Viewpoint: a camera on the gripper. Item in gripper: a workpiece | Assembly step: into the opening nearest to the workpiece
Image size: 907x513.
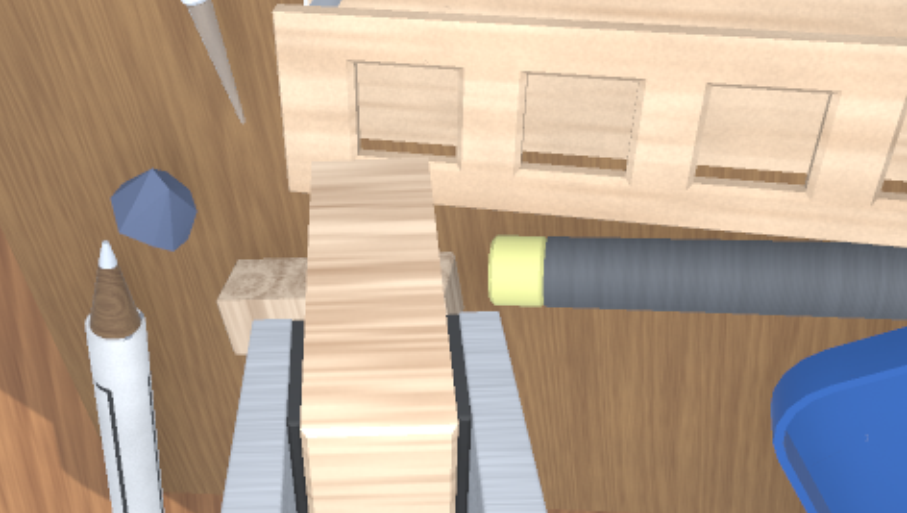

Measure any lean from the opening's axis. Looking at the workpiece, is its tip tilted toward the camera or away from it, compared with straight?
away
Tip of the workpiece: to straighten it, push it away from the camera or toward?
Toward
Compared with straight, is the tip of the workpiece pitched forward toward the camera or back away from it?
The tip is pitched back away from the camera.
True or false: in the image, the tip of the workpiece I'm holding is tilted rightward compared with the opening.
False
